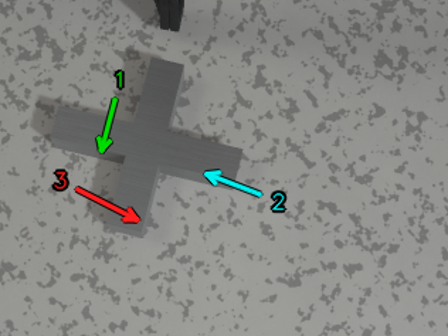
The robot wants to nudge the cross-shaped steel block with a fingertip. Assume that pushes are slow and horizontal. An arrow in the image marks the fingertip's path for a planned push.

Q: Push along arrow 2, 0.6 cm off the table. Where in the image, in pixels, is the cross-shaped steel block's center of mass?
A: (147, 148)

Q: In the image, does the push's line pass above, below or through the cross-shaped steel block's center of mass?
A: Through it

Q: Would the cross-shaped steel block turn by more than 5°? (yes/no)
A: no
